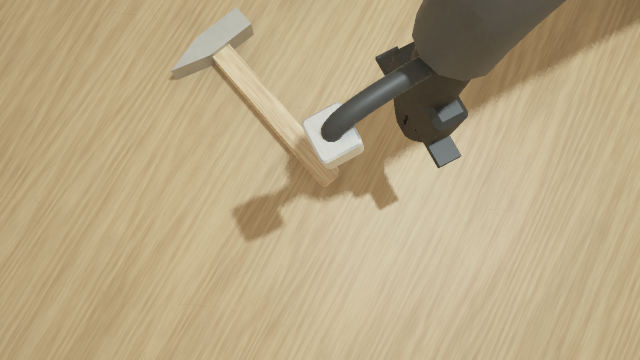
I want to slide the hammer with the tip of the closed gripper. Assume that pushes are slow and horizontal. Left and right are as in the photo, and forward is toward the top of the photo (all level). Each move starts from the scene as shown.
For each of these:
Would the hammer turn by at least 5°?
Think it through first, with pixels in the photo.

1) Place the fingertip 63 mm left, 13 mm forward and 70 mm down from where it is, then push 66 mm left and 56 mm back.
Center of mass: (223, 50)
Path: (332, 134) to (268, 187)
Looking along the push, its line passes 143 mm left of the center of mass.
Pushing on the left turns it clockwise.
Answer: Yes.

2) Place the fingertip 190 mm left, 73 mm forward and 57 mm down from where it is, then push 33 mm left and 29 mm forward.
Center of mass: (223, 50)
Path: (209, 74) to (179, 48)
Looking along the push, its line passes 30 mm left of the center of mass.
Pushing on the left turns it clockwise.
Answer: Yes.
